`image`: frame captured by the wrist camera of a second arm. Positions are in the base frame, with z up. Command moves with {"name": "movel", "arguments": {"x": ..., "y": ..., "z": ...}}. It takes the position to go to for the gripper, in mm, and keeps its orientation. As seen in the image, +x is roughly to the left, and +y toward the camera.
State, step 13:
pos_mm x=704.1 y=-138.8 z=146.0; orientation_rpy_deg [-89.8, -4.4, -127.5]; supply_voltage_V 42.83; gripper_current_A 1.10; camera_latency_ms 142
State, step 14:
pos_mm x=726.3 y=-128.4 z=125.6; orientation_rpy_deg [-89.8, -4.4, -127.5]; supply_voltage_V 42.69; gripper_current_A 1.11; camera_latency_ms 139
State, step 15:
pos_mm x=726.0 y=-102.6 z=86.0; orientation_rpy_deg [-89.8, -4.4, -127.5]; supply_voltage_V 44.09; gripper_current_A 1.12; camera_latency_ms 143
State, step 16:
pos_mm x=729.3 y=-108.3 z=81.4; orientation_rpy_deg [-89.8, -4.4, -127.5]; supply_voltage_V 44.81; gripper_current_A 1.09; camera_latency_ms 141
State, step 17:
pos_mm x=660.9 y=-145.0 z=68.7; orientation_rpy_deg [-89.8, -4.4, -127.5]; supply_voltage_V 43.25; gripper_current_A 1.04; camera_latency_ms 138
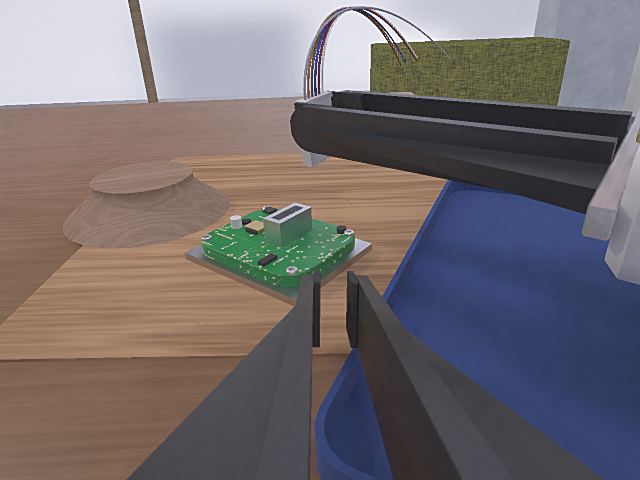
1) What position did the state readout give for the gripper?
x=660.9 y=-145.0 z=68.7

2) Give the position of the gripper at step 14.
x=726.3 y=-128.4 z=125.6

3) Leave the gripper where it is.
{"name": "movel", "arguments": {"x": 660.9, "y": -145.0, "z": 68.7}}
